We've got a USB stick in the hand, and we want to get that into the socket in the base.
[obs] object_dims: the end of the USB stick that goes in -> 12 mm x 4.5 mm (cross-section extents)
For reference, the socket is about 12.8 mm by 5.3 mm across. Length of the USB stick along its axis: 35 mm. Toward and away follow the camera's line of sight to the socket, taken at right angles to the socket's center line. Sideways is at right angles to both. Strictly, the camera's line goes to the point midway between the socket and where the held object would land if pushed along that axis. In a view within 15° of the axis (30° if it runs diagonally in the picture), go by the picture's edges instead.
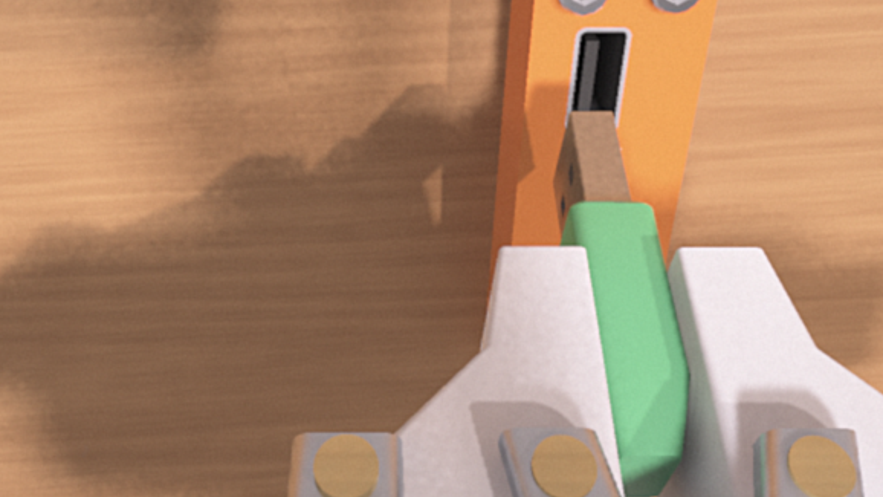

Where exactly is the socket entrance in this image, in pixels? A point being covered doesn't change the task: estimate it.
(597, 82)
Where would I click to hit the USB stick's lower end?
(581, 147)
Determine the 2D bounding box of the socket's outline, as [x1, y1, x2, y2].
[568, 30, 627, 131]
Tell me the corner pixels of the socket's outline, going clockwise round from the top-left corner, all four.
(580, 31), (627, 30), (613, 130), (568, 131)
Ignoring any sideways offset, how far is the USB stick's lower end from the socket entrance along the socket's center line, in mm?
9.7 mm
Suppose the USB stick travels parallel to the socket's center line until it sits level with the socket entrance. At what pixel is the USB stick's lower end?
(562, 102)
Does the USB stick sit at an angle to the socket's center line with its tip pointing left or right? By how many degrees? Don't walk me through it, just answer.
Right, 10 deg
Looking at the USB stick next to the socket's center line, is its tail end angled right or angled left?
Left
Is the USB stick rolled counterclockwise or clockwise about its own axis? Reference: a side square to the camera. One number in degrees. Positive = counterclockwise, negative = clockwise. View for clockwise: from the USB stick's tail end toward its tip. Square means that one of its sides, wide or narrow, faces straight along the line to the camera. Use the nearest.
-16
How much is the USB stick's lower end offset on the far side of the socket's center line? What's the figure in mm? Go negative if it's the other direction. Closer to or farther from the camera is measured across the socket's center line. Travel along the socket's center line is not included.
0.6
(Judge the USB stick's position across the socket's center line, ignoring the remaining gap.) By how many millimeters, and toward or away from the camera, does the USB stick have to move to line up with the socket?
0.6 mm toward the camera.
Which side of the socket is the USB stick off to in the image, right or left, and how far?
Left, 4.5 mm
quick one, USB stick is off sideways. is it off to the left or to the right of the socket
to the left
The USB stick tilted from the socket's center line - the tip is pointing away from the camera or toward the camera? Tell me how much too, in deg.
Toward, 16 deg
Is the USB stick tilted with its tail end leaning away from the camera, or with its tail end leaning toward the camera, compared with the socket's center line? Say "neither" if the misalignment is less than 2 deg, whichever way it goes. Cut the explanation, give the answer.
Away
